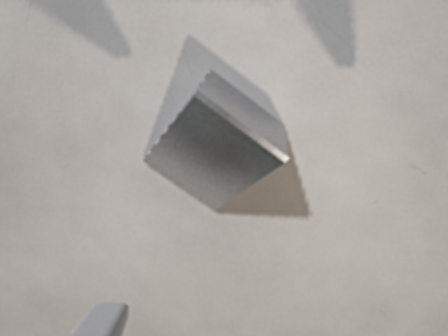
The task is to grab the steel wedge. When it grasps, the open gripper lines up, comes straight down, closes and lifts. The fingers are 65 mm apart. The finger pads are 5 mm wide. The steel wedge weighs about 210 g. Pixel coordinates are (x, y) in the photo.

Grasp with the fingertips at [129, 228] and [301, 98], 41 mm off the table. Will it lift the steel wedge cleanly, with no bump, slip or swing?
No.
